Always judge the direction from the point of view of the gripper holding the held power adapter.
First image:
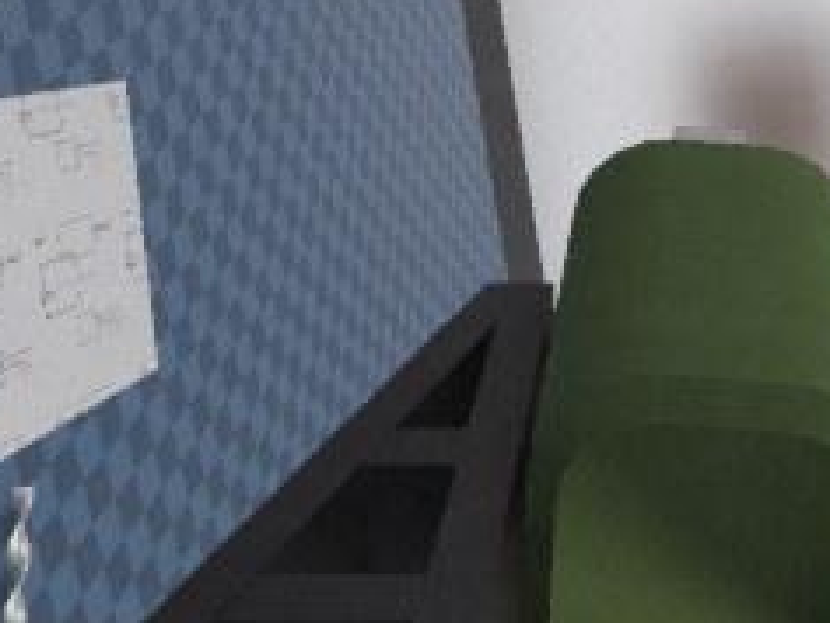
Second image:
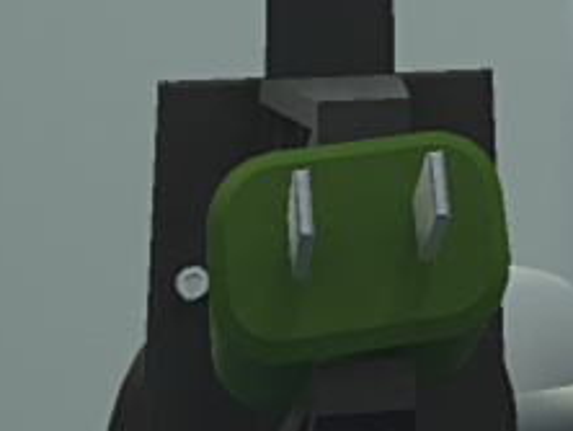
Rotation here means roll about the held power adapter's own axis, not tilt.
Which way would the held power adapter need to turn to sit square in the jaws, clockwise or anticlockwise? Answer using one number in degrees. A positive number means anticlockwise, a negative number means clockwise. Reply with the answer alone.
5
